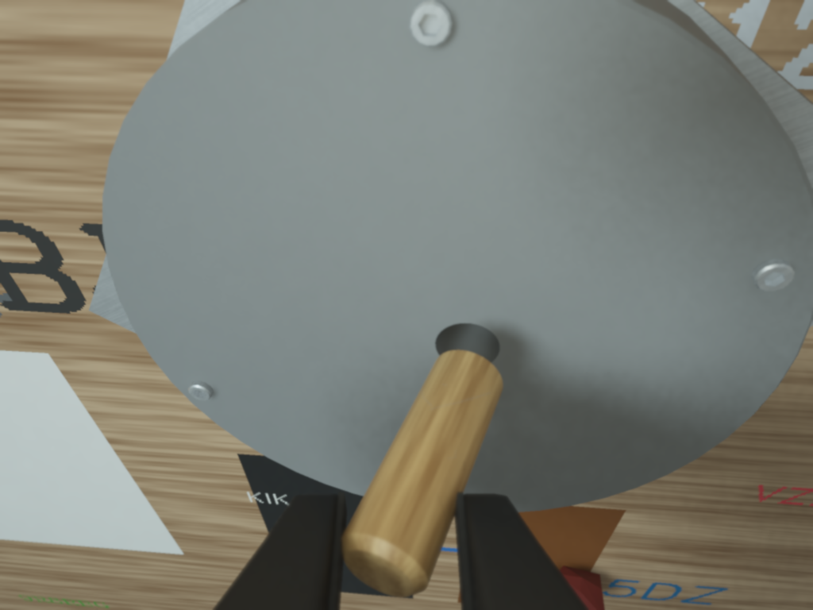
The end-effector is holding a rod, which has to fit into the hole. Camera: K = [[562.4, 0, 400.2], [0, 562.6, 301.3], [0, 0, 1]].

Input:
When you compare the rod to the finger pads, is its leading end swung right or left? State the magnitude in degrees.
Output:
23° right

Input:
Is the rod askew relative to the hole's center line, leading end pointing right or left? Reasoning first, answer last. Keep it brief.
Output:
Leading end at (470, 372)
30 mm back along its center line: (407, 509)
If it were straight, that would be at (457, 527)
The difference has a component of 51.5 px left
At about 6.89 px/mm, that's 51.5 / 6.89 = 7.5 mm
Its tail end leans asin(7.5 / 30) = 14° that way, so its leading end points right
Final answer: Right

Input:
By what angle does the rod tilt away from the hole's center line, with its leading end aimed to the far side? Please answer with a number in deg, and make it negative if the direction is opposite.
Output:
3

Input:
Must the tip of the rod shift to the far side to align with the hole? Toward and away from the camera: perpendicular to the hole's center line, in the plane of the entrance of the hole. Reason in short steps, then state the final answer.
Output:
Leading end at (470, 372), hole at (467, 346)
Gap along the axis ≈ 12.7 mm
Pushed straight in, it lands at (474, 325)
Its miss has a component of 22.0 px to the near side
Scale that way ≈ 3.48 px/mm
Offset = 22.0 / 3.48 = 6.3 mm
Final answer: Yes
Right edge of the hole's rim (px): (499, 349)
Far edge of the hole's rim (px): (465, 368)
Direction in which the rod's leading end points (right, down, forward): [0.39, -0.58, 0.71]
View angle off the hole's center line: 46°
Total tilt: 15°
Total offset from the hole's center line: 6.4 mm
